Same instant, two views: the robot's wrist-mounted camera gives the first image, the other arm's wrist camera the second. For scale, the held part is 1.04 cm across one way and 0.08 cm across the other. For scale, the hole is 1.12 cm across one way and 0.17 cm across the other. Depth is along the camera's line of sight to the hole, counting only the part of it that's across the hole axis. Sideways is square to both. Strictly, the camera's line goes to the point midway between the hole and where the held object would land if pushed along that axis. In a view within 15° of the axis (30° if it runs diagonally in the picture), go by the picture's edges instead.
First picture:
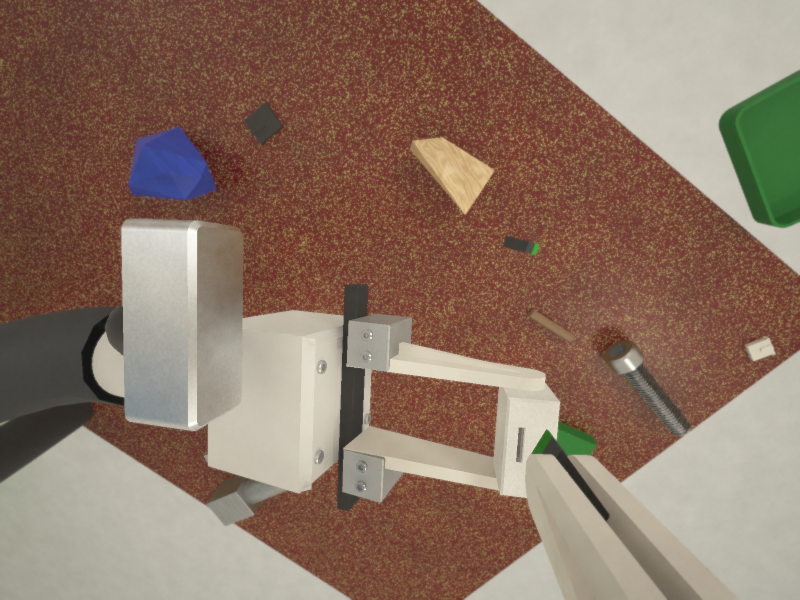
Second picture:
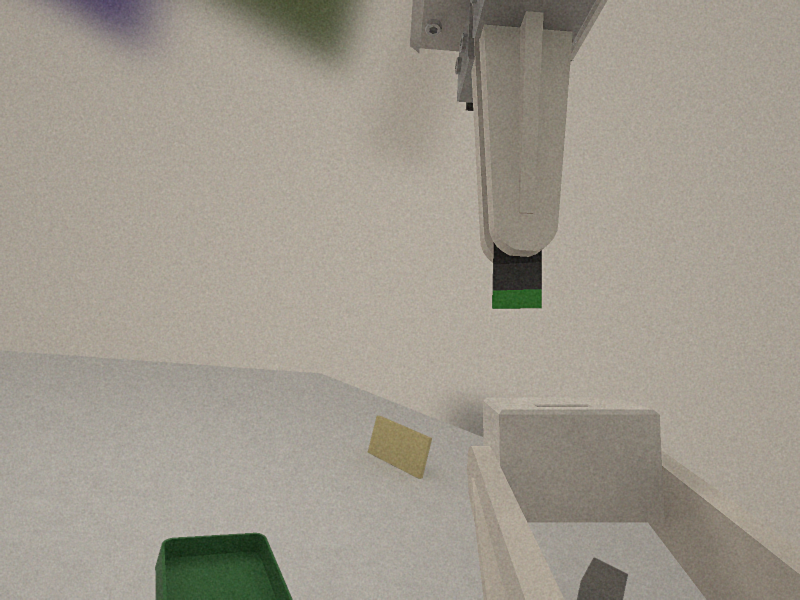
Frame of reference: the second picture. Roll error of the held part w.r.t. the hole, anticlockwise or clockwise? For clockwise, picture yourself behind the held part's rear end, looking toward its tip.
Clockwise
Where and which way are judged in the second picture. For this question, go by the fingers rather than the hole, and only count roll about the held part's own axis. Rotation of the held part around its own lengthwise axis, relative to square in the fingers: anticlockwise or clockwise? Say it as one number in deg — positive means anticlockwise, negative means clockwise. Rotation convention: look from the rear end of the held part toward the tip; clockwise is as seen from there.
-26.2
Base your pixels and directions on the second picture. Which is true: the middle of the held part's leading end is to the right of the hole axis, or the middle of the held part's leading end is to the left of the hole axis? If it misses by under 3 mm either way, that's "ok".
Left
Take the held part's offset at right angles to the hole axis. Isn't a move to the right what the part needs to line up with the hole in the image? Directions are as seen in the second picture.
Yes
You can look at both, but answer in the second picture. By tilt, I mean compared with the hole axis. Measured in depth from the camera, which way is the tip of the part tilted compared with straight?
Toward the camera
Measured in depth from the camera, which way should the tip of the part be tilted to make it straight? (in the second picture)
Away from the camera
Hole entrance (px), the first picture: (520, 445)
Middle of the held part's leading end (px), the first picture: (537, 446)
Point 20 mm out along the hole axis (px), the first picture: (533, 479)
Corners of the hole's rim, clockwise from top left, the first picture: (518, 427), (524, 428), (521, 463), (516, 462)
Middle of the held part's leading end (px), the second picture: (516, 308)
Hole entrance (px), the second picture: (563, 405)
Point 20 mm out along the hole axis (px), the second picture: (560, 311)
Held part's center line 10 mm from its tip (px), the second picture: (516, 263)
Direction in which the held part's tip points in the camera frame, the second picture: [-0.07, 0.98, -0.19]
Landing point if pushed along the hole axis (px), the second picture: (518, 405)
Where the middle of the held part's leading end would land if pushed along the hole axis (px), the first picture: (523, 416)
